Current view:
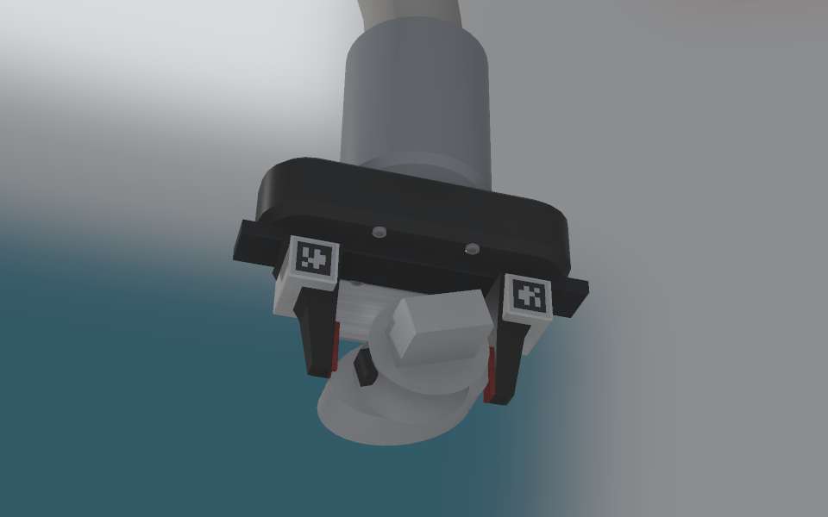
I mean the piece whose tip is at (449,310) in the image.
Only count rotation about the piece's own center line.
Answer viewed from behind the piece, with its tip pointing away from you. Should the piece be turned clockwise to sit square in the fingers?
No
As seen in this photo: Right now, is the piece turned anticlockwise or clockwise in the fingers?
Anticlockwise
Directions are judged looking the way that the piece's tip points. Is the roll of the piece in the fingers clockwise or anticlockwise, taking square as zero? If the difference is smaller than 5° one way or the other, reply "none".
Clockwise
